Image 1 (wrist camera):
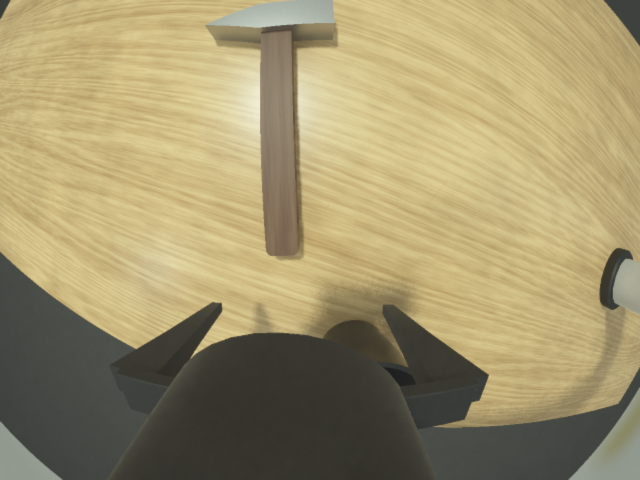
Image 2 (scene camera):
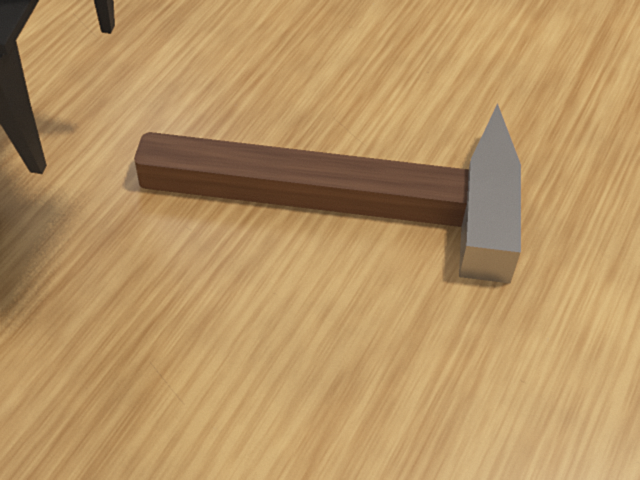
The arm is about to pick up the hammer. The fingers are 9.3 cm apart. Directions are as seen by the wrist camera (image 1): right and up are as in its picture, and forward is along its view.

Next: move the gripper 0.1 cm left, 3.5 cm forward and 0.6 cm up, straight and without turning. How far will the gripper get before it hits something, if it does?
All the way

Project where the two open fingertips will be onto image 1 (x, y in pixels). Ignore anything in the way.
[238, 286] and [370, 287]

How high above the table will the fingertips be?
3.1 cm

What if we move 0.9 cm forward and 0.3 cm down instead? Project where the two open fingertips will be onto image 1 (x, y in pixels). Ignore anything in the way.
[227, 307] and [379, 309]

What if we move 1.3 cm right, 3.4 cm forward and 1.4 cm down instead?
[257, 314] and [389, 314]

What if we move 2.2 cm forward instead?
[233, 298] and [375, 300]

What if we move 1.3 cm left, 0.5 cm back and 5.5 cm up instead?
[197, 210] and [362, 210]

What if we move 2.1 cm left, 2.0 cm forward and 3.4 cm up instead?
[202, 247] and [344, 249]

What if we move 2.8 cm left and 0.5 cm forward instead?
[184, 301] and [334, 307]
